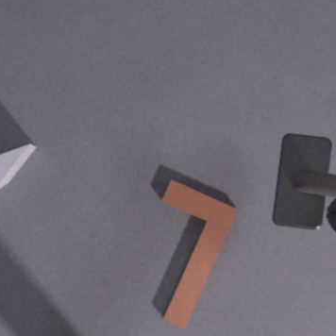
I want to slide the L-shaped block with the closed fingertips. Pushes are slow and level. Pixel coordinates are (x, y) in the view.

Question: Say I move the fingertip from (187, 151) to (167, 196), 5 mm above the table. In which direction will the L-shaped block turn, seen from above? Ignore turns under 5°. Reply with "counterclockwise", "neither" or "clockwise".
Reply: counterclockwise

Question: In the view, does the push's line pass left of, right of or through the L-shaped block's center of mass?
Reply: Left of it

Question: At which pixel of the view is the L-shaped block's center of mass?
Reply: (197, 246)

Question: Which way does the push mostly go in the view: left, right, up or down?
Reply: down
